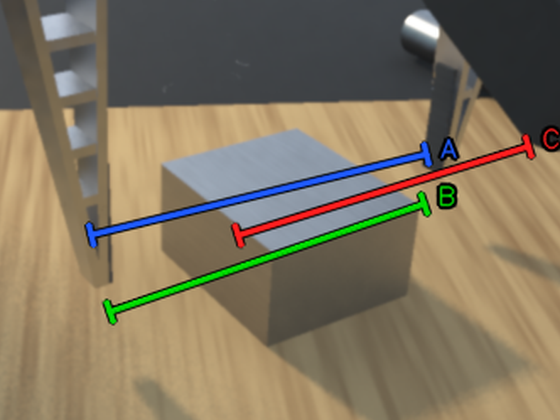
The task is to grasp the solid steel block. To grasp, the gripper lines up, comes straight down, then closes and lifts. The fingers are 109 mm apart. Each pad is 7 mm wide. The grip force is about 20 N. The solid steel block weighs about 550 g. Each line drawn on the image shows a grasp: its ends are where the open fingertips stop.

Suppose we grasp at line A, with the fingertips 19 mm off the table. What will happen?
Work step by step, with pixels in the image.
Open fingertips: (91, 234) and (426, 154)
Way in: clear.
The fingers overlap it by 9 mm from their tips.
Width at the pads: 46 mm
Once gripped, the pads press on it head-on.
Weight: about 550 g
Center of mass: (282, 228), 11 mm horizontally from the middle of where it's gripped
The pads can hold that.
Answer: It's held firmly, and lifts cleanly.
